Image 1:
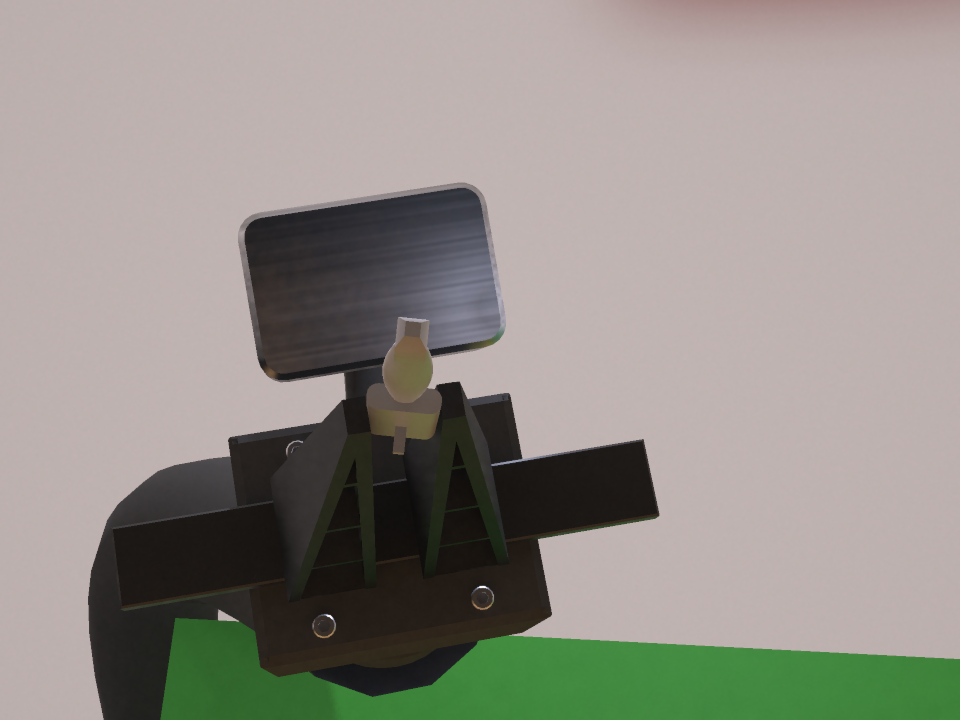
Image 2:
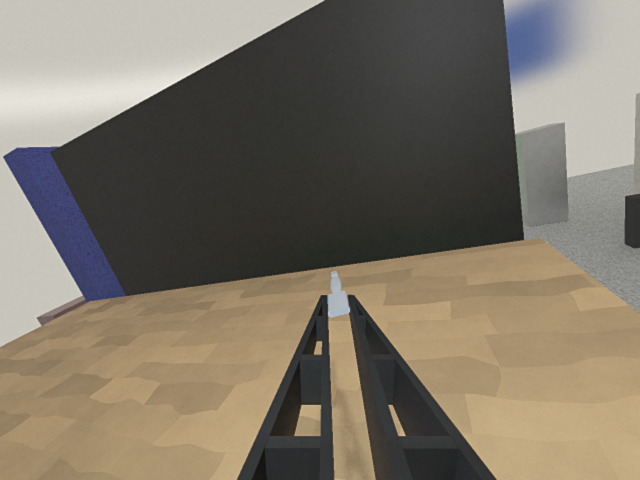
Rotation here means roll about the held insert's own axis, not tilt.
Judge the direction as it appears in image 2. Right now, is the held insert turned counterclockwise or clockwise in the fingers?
counterclockwise
